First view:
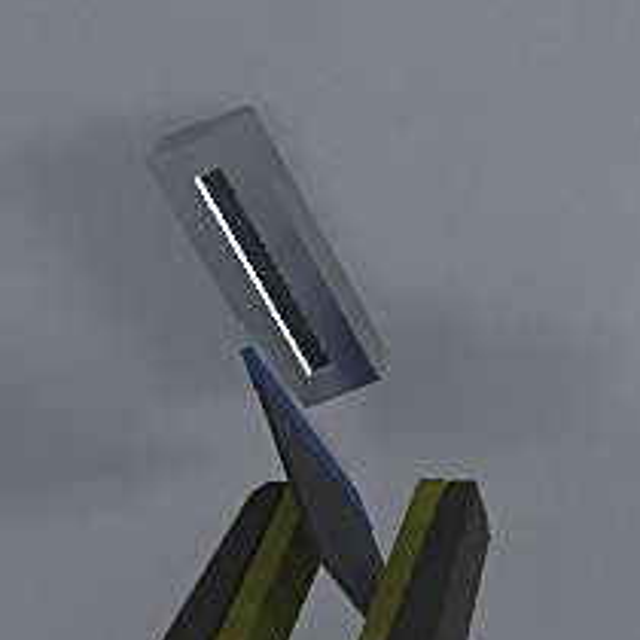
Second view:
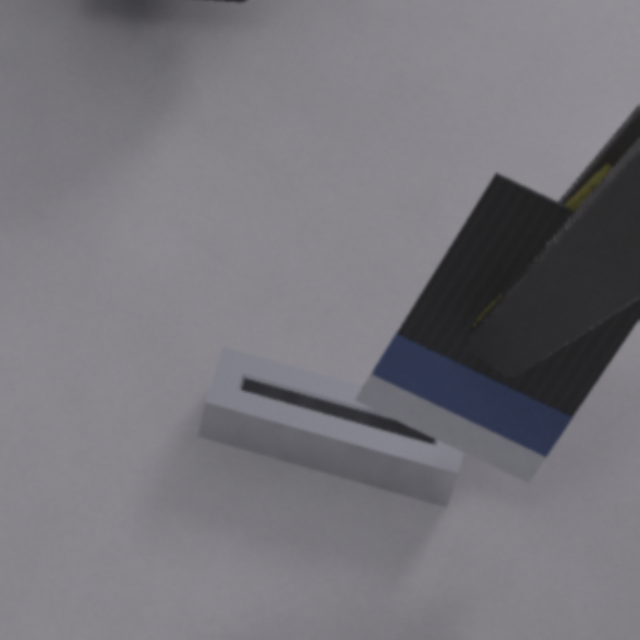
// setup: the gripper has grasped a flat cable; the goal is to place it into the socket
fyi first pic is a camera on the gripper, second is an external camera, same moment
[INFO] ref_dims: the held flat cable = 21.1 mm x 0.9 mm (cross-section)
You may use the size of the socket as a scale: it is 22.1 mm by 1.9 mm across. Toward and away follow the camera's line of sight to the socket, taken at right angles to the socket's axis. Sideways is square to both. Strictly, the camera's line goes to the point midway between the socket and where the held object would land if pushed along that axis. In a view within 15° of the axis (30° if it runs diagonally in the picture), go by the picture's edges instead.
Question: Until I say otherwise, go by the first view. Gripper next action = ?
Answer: Tilt the flat cable's rear end 20.6° to the left, pivoting on its tip. Move the flat cable 6 mm to the left and 10 mm toward the viewer. Then guide it straight in.

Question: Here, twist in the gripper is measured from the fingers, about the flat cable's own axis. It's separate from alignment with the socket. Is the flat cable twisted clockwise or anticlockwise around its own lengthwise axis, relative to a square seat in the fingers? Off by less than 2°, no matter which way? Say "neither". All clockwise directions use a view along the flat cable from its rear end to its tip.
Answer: anticlockwise
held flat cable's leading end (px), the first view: [293, 400]
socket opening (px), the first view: [266, 275]
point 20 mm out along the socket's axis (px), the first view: [221, 381]
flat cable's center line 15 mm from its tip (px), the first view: [328, 496]
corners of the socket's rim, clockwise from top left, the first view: [198, 179], [219, 171], [330, 365], [311, 373]
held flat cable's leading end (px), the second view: [442, 439]
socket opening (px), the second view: [338, 409]
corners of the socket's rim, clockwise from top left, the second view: [245, 375], [437, 430], [434, 442], [241, 388]
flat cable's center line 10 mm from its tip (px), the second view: [485, 374]
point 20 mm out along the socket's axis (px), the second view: [371, 291]
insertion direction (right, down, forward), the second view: [-0.05, 0.67, 0.74]
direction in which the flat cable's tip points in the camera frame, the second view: [-0.35, 0.75, 0.56]
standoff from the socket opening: 3 mm
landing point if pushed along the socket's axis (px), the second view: [437, 455]
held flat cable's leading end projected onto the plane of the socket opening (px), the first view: [297, 385]

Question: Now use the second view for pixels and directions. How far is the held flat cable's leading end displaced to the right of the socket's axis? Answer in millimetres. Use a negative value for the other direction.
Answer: 12

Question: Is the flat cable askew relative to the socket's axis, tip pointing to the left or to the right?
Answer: left

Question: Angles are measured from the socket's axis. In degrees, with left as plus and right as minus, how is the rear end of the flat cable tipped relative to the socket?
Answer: -13.2°
